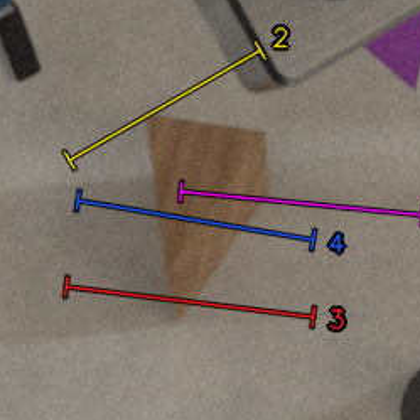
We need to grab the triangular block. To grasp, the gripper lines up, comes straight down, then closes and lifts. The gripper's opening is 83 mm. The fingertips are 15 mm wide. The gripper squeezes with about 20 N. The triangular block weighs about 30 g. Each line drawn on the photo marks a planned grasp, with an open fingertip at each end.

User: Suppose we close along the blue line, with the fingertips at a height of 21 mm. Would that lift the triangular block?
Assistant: Yes.
